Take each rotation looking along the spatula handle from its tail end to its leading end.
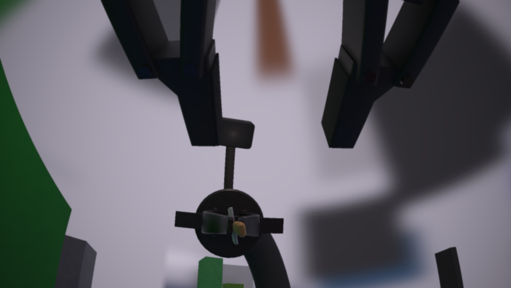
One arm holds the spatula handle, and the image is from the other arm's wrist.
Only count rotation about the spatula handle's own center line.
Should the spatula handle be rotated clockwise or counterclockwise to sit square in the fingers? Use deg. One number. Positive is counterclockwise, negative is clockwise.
+12
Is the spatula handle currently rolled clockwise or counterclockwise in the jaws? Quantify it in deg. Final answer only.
Clockwise, 12°
